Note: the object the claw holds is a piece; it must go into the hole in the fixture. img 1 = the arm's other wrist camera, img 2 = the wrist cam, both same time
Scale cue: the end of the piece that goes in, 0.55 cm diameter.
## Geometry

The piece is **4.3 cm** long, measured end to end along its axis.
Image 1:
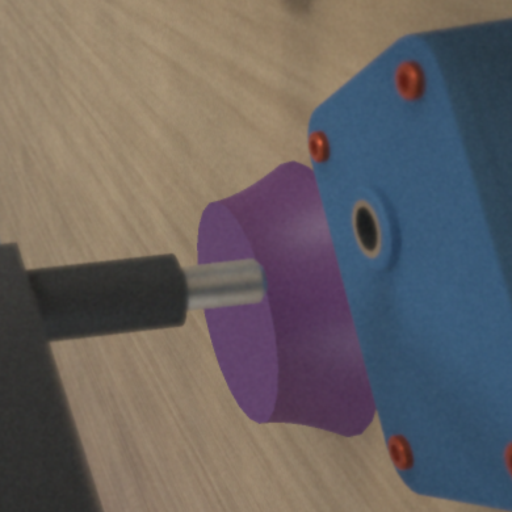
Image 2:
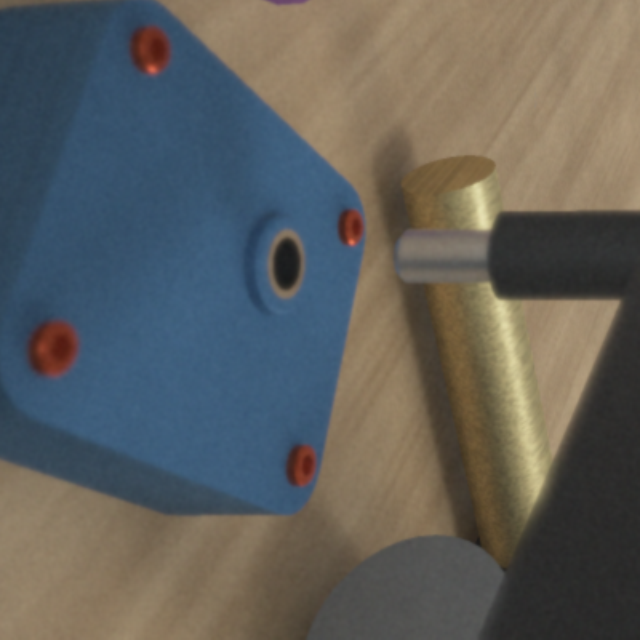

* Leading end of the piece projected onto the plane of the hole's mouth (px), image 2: (264, 261)
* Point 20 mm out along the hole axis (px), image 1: (217, 254)
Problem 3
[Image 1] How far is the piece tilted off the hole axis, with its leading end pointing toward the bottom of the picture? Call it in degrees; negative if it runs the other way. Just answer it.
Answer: +3
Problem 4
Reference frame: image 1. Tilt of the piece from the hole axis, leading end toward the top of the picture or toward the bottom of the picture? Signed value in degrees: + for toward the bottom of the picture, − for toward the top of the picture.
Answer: +3
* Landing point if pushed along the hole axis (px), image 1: (379, 258)
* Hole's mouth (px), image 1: (366, 228)
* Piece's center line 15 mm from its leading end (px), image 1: (144, 293)
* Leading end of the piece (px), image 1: (261, 279)
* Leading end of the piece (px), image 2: (401, 256)
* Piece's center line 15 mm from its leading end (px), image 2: (539, 255)
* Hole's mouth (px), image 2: (286, 263)
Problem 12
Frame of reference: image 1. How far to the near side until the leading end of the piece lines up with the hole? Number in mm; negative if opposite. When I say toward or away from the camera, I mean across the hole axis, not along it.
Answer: -2
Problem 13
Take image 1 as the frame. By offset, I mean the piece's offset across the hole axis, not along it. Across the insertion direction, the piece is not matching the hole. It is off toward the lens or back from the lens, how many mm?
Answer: Toward the lens, 2 mm.
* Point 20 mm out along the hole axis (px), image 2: (457, 257)
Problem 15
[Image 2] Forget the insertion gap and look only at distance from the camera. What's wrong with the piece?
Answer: Too close to the camera.
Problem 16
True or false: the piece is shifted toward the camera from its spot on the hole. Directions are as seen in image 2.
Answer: True
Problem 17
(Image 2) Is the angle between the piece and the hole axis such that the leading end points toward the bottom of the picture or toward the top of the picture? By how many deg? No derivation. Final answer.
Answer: 2 degrees up
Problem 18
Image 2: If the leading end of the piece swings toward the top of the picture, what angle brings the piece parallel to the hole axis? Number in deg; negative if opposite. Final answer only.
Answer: -2
